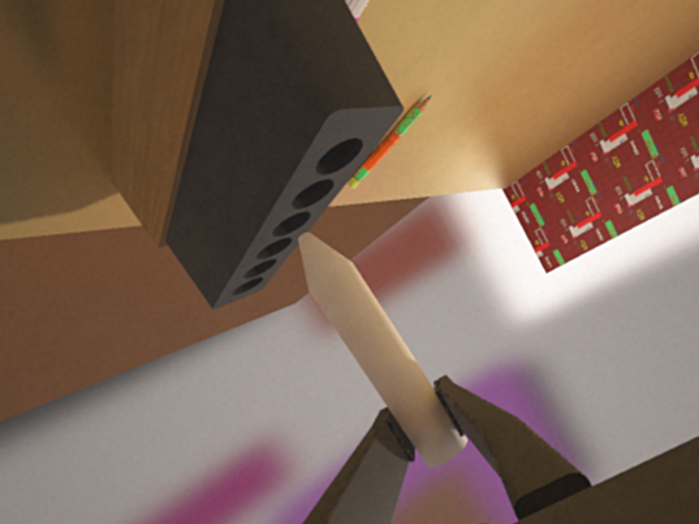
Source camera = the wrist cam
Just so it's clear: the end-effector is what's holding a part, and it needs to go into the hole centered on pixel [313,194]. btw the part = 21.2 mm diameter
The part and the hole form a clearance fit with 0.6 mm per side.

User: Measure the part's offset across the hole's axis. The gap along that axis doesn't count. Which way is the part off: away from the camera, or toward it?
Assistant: toward

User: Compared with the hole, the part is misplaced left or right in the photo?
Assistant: Left

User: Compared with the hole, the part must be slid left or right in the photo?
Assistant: Right

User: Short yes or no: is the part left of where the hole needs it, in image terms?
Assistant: Yes

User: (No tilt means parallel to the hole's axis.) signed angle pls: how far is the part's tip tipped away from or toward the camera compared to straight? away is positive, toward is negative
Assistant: +2°

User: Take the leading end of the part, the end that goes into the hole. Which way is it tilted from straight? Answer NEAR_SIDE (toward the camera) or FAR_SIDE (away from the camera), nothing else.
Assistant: FAR_SIDE

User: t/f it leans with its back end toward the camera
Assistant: true
